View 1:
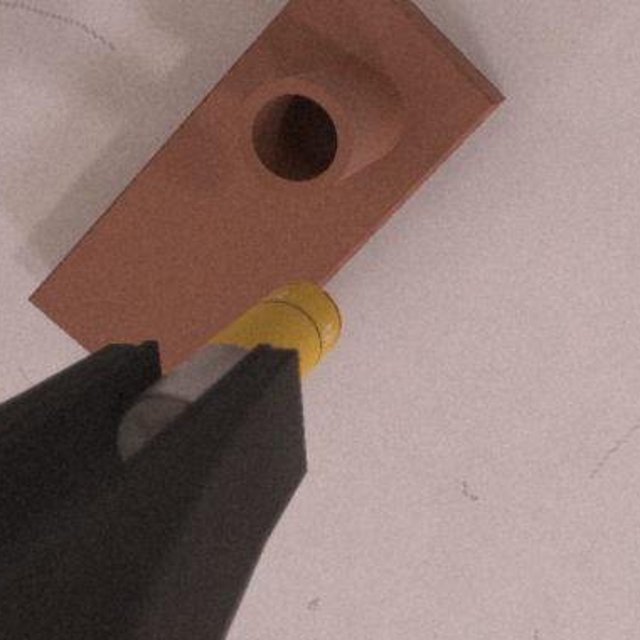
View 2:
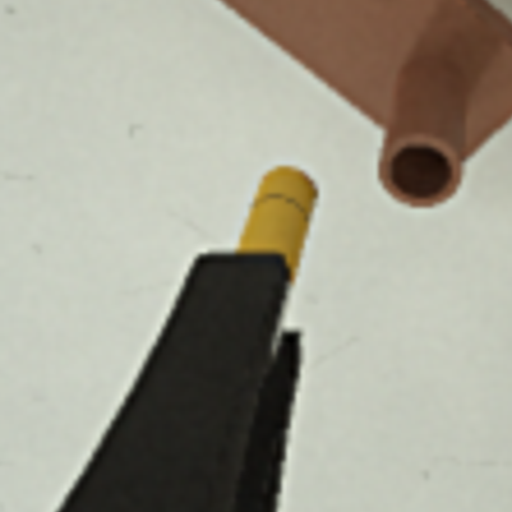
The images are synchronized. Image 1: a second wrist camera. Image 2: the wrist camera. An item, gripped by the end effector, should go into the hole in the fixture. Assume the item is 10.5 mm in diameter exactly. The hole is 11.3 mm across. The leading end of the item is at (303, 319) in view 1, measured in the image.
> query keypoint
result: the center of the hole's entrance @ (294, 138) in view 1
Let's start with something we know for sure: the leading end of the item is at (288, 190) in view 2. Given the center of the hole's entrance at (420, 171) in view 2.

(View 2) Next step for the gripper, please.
Shift the item 22 mm right and 7 mm closer to the camera. Then guide it straight in.
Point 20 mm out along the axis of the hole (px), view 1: (240, 159)
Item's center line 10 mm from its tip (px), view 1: (279, 341)
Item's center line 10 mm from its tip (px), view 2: (278, 222)
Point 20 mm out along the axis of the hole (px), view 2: (411, 236)
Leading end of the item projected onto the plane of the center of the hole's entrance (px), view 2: (292, 177)
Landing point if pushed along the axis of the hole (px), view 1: (312, 310)
